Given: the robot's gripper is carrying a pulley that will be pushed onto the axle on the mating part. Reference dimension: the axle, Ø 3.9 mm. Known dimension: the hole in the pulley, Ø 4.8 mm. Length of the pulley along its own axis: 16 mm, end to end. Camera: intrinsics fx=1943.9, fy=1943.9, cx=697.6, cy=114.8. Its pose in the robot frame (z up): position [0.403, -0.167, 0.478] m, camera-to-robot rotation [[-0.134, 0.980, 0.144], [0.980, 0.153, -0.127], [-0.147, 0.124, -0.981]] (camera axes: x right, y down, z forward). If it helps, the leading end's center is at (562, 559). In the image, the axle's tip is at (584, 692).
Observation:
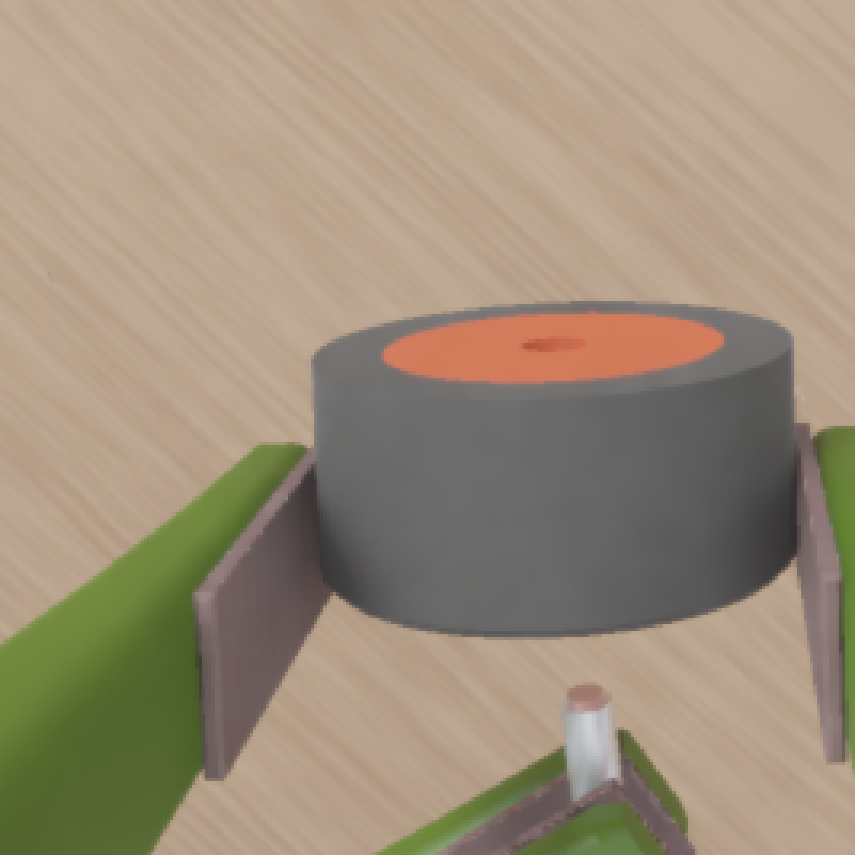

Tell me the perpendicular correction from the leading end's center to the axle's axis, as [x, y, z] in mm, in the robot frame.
[-0.1, 0.7, 1.0]
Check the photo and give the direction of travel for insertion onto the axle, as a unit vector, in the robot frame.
[0.97, 0.23, -0.08]
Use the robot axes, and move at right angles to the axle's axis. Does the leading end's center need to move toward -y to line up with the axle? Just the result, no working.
no
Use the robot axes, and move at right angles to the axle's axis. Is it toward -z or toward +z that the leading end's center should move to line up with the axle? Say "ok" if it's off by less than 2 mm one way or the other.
ok
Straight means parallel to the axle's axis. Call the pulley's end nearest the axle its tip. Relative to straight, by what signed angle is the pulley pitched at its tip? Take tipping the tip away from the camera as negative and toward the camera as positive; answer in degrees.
+5.9°
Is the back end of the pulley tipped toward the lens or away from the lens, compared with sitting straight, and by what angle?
Away from the lens, 5.9°
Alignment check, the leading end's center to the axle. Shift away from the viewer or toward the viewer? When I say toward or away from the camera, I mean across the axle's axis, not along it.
toward
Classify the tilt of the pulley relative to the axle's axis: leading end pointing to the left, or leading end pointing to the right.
left
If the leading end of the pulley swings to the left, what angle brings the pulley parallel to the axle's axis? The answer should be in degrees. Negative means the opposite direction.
-5.0
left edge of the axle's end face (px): (566, 695)
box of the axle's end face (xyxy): [566, 683, 602, 702]
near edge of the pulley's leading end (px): (574, 641)
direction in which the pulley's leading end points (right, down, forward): [0.03, 1.00, 0.08]
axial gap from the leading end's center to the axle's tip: 10.0 mm
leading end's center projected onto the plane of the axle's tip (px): (578, 686)
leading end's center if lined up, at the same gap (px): (568, 565)
